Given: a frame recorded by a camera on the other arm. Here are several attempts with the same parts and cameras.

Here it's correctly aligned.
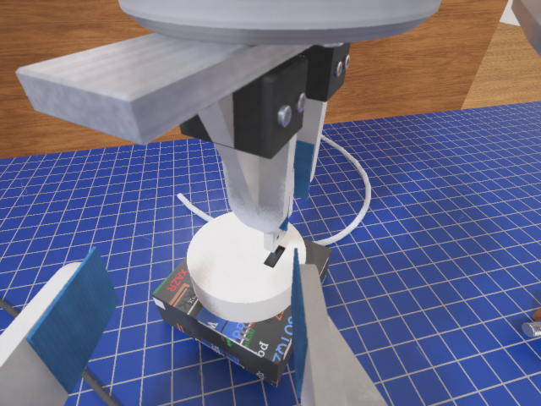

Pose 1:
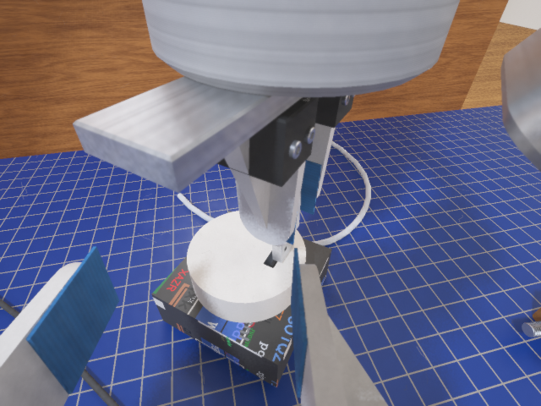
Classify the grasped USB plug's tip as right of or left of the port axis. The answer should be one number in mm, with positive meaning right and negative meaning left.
3.6
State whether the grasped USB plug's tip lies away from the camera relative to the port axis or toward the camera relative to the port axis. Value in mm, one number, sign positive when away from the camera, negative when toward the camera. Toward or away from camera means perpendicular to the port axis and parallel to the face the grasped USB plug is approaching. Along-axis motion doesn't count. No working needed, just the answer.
1.8
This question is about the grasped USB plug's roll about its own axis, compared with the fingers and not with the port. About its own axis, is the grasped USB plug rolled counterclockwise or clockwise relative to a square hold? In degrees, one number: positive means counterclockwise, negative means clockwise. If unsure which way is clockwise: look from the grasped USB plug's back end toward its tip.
0
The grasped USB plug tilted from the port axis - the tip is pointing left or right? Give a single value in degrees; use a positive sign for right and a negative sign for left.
2
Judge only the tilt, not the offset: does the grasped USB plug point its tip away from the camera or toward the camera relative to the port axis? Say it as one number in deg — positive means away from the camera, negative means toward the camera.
-1
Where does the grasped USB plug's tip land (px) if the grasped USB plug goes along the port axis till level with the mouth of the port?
(283, 252)

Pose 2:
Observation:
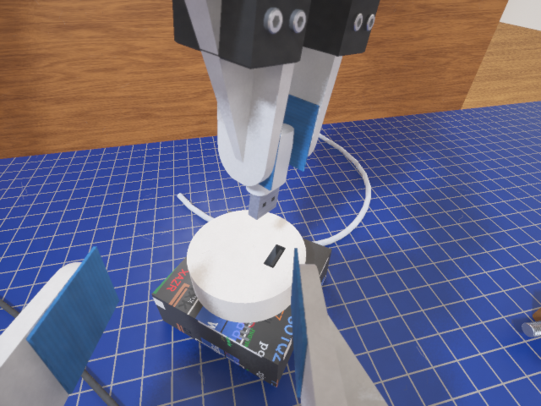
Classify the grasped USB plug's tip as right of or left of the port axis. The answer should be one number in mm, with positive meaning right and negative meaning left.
-5.3
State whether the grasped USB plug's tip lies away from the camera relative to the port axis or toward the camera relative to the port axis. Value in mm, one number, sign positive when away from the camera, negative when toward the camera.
2.5
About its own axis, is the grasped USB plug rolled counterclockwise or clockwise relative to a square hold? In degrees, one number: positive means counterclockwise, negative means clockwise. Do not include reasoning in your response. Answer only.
2
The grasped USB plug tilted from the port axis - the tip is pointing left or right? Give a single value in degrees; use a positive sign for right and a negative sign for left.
-7
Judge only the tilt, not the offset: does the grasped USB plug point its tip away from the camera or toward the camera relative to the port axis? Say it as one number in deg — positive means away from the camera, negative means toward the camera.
-3
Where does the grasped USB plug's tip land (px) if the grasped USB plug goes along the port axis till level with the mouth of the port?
(262, 251)

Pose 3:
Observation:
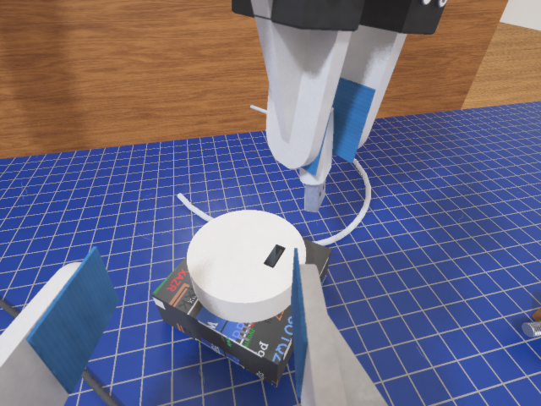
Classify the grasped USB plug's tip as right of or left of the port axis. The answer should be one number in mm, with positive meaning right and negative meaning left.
13.9
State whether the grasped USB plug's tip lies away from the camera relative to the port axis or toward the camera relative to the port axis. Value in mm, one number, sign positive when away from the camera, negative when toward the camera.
2.0
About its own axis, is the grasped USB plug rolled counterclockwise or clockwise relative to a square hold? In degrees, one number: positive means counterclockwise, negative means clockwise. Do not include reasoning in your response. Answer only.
30
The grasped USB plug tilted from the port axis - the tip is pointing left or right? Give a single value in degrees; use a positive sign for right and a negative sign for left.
5
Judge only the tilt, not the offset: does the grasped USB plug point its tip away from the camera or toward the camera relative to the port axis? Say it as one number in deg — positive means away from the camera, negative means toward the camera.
-7
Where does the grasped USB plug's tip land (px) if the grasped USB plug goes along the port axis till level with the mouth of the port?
(307, 255)

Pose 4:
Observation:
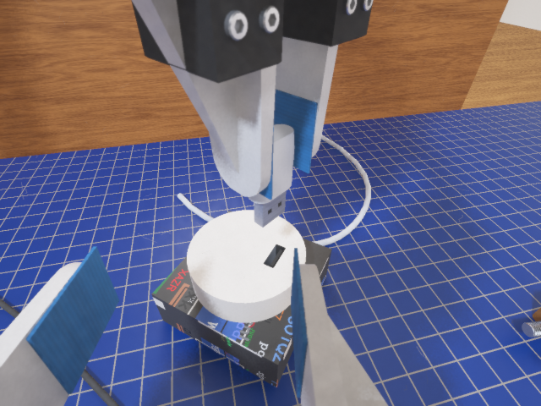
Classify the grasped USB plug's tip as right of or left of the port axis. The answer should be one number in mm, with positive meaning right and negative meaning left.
-2.3
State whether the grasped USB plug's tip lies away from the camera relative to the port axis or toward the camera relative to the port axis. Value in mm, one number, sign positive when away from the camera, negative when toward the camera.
-3.1
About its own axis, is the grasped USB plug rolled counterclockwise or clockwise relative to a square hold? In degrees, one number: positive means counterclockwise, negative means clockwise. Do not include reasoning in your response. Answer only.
0
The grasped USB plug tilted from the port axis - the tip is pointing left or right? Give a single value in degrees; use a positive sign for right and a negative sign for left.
0
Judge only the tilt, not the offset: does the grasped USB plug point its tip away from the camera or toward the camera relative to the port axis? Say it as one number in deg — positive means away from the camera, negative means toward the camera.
-1
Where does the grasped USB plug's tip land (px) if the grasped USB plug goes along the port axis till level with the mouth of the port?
(269, 261)

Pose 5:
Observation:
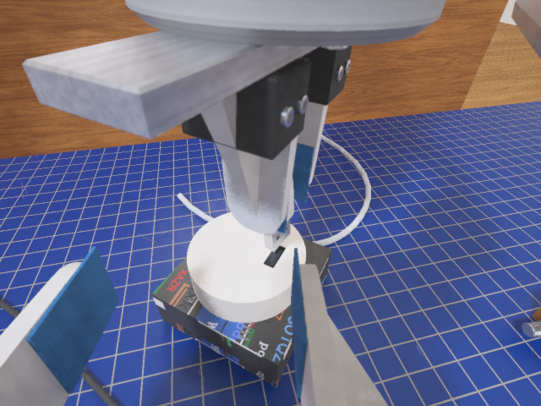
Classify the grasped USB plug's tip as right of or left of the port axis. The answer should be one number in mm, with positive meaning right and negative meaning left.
1.1
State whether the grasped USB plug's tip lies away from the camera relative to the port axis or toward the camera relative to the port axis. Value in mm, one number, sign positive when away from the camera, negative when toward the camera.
1.0
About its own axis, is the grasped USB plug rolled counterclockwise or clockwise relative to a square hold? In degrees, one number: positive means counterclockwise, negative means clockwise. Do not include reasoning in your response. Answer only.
-10
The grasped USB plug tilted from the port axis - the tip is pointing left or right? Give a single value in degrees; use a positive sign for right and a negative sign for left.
5
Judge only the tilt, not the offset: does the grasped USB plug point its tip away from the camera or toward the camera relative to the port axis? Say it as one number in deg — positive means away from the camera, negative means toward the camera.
3
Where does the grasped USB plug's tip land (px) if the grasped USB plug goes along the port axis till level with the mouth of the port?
(277, 253)
